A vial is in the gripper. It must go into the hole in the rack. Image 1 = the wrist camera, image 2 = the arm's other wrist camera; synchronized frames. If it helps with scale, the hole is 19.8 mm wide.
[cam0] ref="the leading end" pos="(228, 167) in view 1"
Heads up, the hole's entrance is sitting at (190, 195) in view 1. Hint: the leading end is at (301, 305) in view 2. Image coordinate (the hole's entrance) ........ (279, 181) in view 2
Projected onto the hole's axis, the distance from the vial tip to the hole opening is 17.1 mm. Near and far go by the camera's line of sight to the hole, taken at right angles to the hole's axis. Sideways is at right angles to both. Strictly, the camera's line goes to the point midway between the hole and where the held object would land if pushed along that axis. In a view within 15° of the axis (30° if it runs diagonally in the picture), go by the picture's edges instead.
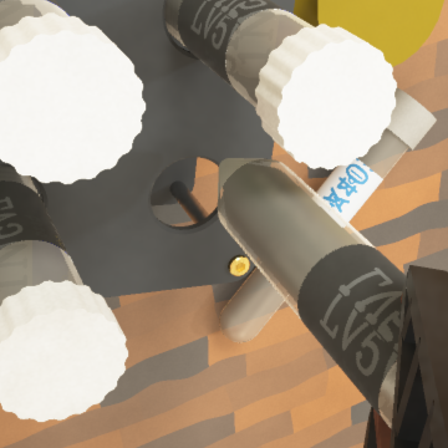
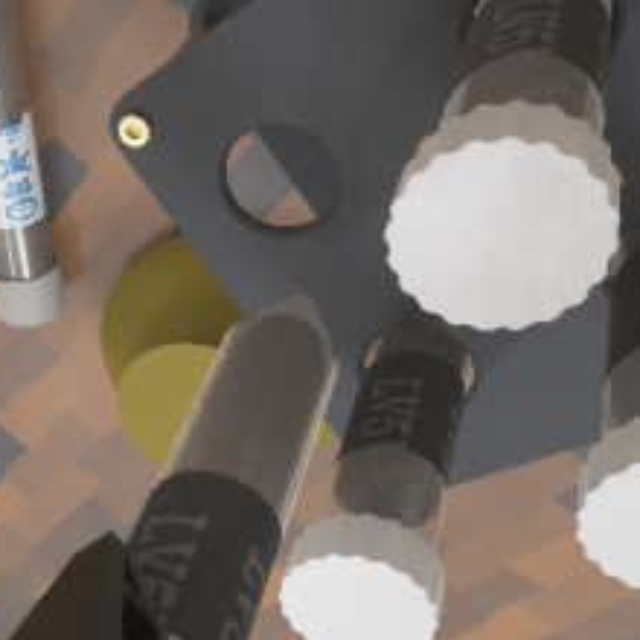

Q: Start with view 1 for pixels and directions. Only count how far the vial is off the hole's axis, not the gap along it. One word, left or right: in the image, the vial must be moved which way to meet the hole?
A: left
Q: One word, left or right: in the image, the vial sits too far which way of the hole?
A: right
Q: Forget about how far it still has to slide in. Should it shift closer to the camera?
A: No
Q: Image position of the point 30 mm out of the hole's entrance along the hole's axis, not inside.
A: (238, 254)
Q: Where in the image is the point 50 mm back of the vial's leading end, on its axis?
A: (335, 281)
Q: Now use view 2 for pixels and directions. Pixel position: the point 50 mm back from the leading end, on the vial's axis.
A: (219, 507)
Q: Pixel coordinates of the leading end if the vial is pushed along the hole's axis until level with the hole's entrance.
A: (322, 253)
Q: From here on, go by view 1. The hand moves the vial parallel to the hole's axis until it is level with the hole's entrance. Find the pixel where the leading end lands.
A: (200, 138)
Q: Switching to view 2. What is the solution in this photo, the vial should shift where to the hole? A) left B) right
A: A
